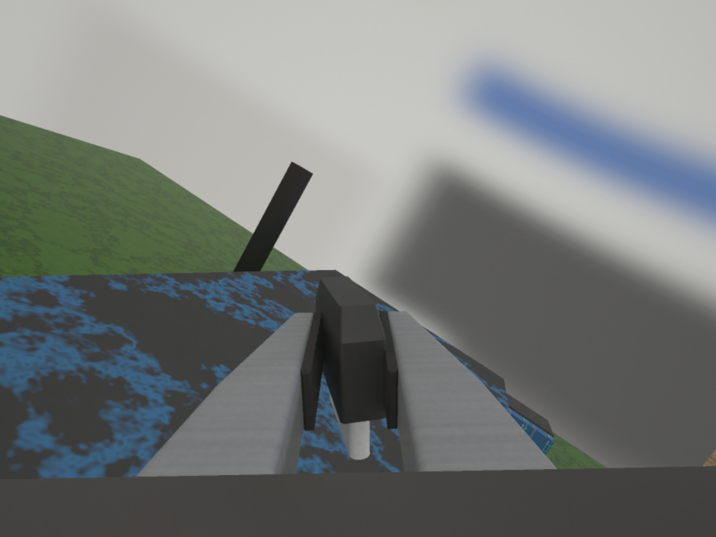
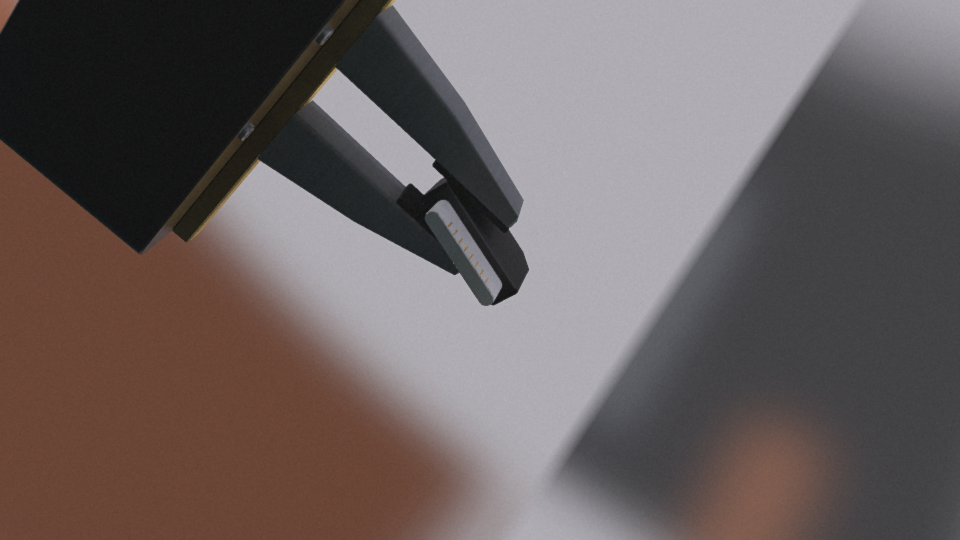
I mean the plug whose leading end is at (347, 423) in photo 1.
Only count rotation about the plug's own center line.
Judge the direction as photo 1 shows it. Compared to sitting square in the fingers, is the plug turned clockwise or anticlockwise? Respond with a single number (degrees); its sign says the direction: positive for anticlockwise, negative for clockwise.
12
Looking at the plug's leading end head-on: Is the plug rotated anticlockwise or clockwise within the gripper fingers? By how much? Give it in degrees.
Clockwise, 12°
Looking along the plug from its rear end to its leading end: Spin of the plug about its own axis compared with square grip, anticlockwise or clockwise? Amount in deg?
Anticlockwise, 12°
